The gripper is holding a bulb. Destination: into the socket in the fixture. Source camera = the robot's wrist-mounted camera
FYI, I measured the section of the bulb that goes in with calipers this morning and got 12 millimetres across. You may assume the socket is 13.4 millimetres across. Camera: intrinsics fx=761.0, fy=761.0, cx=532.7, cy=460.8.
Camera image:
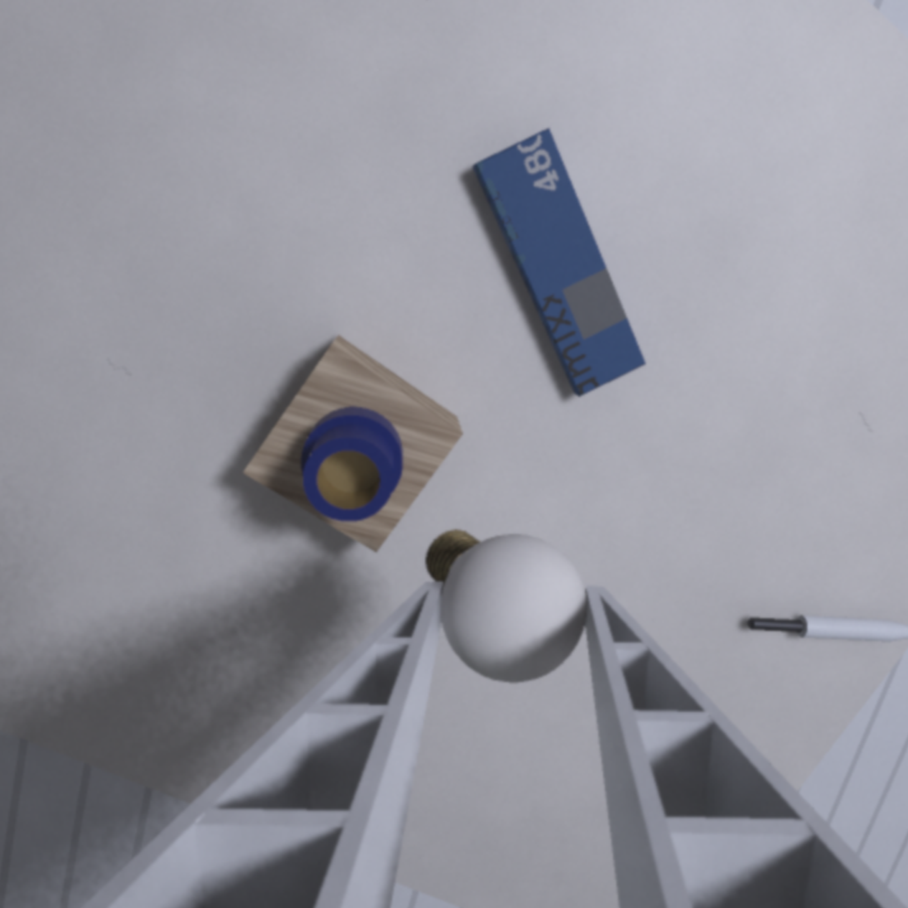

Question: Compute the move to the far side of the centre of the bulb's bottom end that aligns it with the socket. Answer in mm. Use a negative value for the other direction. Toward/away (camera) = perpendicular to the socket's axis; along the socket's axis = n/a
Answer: -11.0

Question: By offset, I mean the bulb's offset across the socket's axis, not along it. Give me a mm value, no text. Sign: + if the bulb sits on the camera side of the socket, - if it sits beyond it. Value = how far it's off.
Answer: -11.0

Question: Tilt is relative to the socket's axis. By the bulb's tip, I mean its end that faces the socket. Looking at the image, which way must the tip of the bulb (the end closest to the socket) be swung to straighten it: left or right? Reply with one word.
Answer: right

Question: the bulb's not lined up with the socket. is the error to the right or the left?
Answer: to the right

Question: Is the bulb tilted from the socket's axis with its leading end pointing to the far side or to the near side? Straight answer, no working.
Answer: Far side
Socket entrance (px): [348, 480]
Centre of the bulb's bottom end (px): [451, 556]
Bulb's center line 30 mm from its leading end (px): [522, 613]
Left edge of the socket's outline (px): [317, 480]
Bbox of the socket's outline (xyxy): [317, 450, 380, 509]
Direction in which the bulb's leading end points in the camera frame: [-0.50, -0.22, 0.84]
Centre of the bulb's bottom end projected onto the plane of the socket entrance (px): [446, 526]
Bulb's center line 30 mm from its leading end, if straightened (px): [462, 625]
